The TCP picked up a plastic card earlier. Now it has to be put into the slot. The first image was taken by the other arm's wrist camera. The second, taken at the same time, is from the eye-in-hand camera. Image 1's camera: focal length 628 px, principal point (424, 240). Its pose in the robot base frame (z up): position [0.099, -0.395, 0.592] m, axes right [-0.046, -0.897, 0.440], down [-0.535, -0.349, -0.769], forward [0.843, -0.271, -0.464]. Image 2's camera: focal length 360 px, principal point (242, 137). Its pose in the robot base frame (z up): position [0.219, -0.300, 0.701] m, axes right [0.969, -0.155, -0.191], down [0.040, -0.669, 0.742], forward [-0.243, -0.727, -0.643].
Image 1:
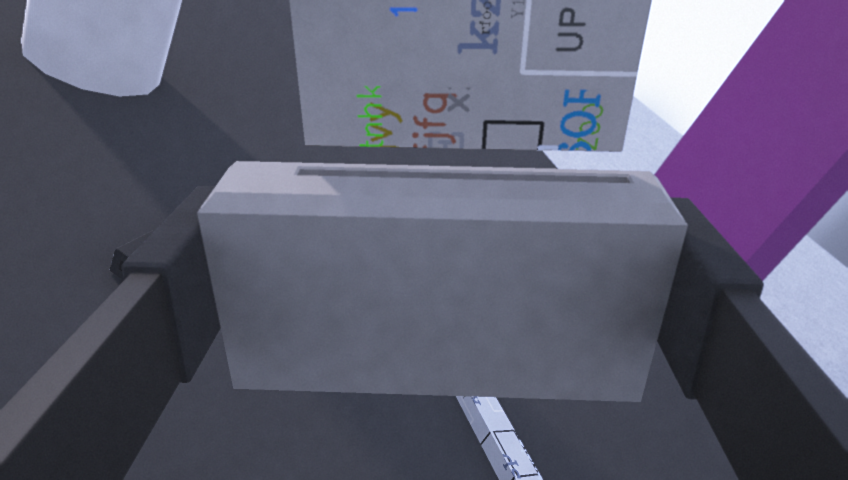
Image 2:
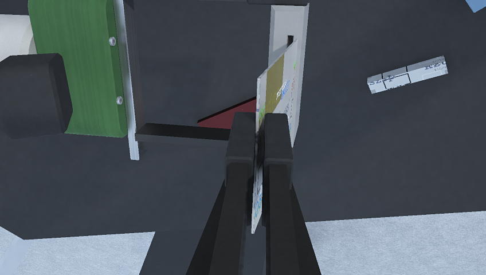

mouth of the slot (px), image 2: (286, 89)
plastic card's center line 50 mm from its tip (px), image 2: (275, 124)
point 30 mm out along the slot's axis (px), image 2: (279, 106)
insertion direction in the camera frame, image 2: [0.23, -0.38, 0.90]
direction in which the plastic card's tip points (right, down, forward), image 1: [-0.01, 0.83, 0.55]
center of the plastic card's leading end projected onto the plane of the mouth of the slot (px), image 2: (293, 89)
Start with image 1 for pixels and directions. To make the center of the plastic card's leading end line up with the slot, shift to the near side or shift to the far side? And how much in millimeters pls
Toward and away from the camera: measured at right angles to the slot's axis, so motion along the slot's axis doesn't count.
near side, 3.7 mm
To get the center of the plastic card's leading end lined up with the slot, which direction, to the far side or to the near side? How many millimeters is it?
near side, 3.7 mm
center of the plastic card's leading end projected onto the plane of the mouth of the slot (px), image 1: (461, 165)
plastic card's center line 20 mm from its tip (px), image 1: (467, 29)
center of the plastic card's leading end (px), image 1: (462, 148)
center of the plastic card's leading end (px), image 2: (292, 91)
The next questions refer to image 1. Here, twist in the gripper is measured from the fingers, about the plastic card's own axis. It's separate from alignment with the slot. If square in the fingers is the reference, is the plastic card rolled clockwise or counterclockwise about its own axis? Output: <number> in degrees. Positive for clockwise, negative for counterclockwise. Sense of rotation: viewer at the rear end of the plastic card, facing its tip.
0
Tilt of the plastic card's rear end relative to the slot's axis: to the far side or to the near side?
near side
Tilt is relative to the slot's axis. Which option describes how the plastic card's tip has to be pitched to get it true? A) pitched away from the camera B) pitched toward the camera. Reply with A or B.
B
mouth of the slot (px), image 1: (462, 174)
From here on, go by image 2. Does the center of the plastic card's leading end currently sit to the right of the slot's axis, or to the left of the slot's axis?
right
